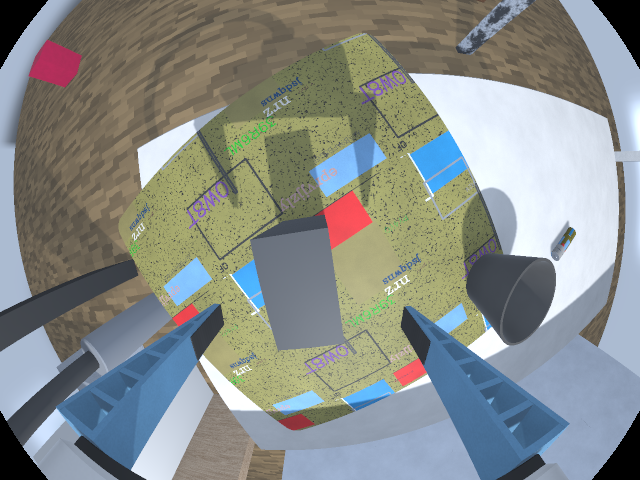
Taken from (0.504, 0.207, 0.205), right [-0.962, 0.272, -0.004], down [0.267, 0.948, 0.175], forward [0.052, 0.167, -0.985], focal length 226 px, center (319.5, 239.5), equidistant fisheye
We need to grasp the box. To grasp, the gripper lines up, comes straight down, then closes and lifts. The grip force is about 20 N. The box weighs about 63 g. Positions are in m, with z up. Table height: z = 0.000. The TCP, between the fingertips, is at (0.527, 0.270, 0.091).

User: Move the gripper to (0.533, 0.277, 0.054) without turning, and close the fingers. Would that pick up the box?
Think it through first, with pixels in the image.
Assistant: Open fingertips: (238, 301) and (380, 303)
Their height above the table: 0.054 m
Way in: clear.
The fingers overlap it by 0.045 m from their tips.
Width at the pads: 0.039 m
Once gripped, the pads press on it head-on.
Weight: about 63 g
Center of mass: (305, 268), 0.029 m horizontally from the middle of where it's gripped
The pads can hold that.
Answer: Yes.
